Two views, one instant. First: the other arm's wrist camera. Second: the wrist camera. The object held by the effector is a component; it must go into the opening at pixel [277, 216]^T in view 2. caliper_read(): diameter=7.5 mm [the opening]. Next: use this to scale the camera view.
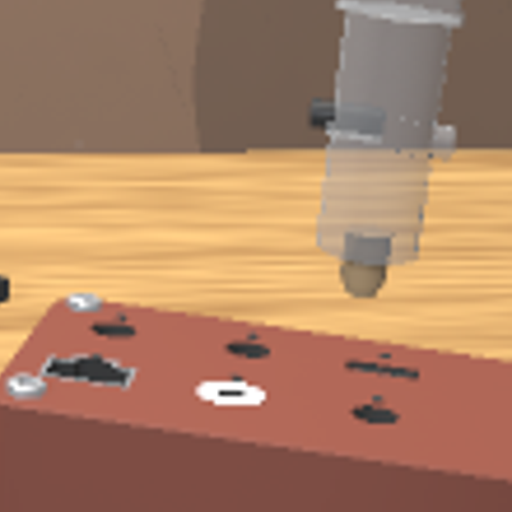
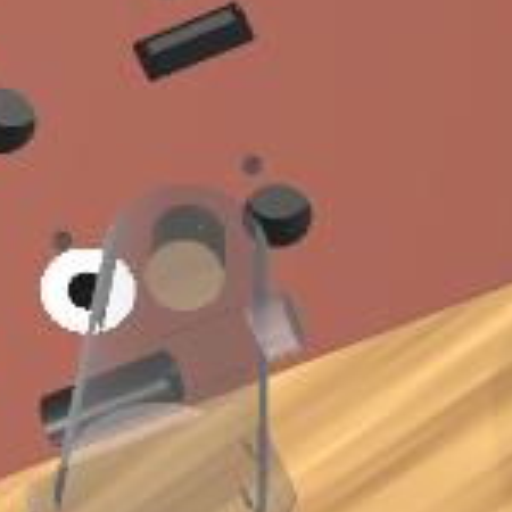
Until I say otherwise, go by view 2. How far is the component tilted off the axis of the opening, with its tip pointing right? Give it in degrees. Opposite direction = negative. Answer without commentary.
0
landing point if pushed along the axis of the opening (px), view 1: (347, 389)

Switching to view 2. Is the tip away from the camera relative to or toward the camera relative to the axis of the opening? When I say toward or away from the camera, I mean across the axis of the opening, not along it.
toward

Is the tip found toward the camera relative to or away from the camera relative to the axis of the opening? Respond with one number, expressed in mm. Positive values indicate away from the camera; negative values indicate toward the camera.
-6
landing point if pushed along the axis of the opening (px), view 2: (197, 157)
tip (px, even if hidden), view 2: (189, 226)
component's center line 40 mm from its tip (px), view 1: (396, 38)
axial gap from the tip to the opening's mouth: 16 mm
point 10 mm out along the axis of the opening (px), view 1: (383, 353)
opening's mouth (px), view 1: (375, 414)
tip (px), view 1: (360, 293)
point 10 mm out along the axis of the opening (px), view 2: (276, 260)
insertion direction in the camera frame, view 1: [-0.14, 0.93, 0.35]
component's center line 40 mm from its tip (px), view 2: (164, 465)
